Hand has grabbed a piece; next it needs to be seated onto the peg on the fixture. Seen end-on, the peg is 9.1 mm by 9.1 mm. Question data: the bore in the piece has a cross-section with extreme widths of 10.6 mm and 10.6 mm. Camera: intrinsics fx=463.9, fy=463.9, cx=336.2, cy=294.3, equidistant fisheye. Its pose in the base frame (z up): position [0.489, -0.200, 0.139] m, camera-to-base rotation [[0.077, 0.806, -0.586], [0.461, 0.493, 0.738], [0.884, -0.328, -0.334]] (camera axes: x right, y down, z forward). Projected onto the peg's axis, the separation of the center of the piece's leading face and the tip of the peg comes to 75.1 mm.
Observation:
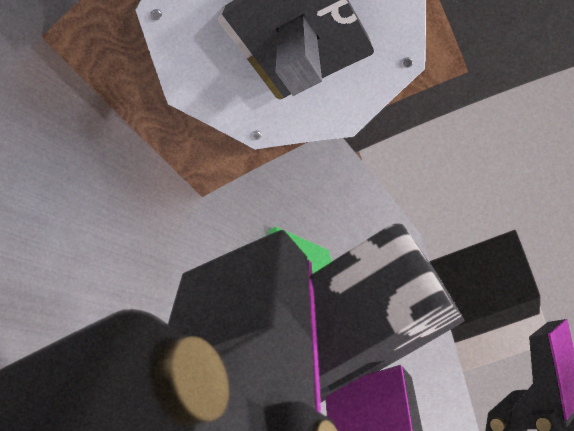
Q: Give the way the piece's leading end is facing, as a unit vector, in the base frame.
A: [-0.87, -0.45, -0.21]

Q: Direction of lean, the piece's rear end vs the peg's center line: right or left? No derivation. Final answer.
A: Right

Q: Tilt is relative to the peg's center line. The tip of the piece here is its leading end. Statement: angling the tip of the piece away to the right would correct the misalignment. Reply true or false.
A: true

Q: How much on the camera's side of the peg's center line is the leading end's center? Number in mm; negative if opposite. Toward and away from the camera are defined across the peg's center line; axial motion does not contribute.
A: -1.9

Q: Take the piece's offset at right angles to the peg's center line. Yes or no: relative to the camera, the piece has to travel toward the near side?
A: Yes

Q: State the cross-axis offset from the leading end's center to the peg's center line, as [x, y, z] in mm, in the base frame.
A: [0.0, -2.2, -0.1]

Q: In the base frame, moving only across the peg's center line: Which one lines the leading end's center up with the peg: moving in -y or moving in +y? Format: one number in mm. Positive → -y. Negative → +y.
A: 2.2

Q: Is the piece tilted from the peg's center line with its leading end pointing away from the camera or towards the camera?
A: Towards

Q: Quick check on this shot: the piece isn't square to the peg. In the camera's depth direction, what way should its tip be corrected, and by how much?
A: Away from the camera, 19°

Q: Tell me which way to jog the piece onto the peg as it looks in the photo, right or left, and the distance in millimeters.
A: Left, 1.1 millimeters

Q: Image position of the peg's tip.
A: (299, 76)

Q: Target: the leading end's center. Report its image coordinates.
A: (316, 317)

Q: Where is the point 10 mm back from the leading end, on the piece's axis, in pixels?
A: (346, 375)

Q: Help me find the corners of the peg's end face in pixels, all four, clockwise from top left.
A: (275, 71), (305, 55), (322, 81), (293, 96)

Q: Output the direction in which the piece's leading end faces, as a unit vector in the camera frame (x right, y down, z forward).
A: [-0.46, -0.85, 0.25]

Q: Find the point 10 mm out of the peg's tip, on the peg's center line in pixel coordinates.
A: (299, 94)

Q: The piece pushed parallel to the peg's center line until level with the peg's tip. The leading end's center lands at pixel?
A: (303, 82)
